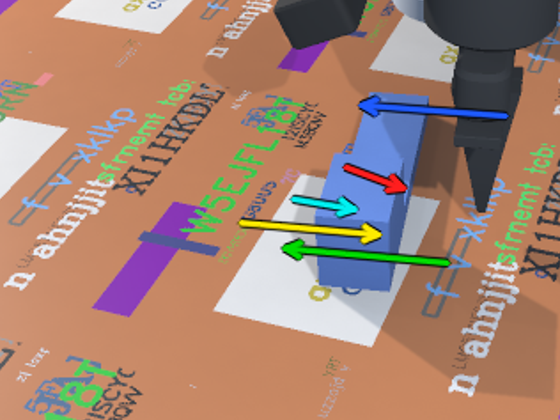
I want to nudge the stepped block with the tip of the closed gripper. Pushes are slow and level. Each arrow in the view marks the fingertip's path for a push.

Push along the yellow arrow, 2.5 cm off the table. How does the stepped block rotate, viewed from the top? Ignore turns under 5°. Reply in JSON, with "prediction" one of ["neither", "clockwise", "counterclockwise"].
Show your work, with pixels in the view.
The push goes from (241, 222) to (378, 234).
In the view, it goes mostly right.
The center of mass is at (371, 194). Projected to the push's height, it's at (371, 181).
The push's line passes below the center of mass.
Pushing right, below the center of mass, turns it counterclockwise.
Answer: {"prediction": "counterclockwise"}
